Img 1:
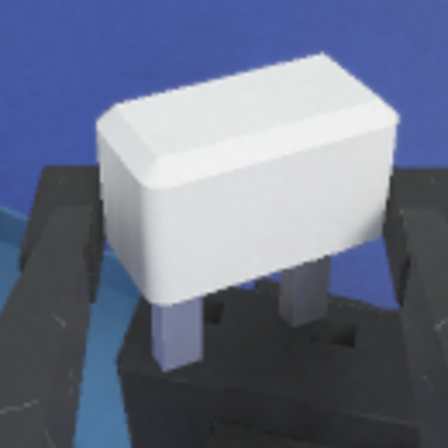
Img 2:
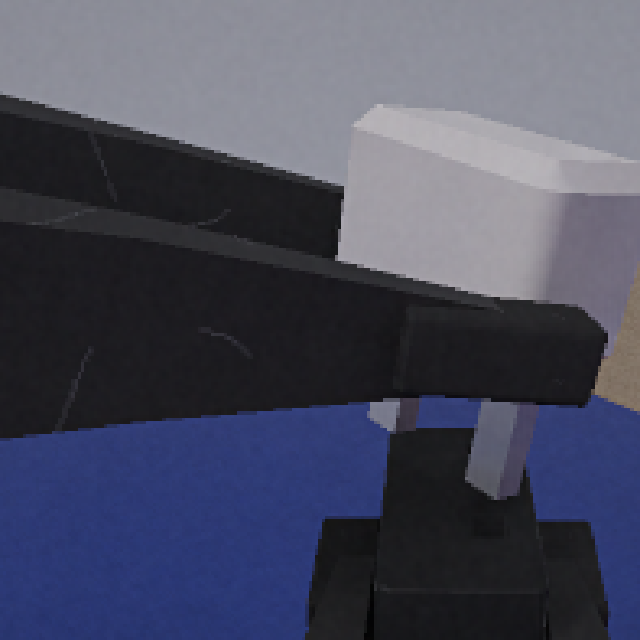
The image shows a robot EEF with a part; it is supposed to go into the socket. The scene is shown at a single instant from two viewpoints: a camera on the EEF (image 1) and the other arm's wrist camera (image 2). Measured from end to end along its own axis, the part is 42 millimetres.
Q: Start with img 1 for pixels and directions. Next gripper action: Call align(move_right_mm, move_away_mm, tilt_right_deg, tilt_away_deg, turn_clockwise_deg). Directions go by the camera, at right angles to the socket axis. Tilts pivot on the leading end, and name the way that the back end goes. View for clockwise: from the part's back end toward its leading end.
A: align(4.1, 6.1, -2, -9, 40)
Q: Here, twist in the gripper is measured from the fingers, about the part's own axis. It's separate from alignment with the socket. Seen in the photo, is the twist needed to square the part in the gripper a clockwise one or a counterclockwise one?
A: It's a clockwise twist.
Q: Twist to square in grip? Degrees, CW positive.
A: +27°
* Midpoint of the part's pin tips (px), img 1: (241, 337)
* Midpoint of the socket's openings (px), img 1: (267, 321)
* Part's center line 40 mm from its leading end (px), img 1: (246, 114)
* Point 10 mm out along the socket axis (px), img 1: (267, 280)
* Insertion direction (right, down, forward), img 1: [0.06, 0.66, 0.75]
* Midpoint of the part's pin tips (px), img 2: (438, 456)
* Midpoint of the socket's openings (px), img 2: (485, 487)
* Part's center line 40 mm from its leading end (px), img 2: (499, 149)
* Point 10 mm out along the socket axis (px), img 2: (489, 420)
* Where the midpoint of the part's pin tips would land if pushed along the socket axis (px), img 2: (437, 478)
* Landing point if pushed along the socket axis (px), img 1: (241, 351)
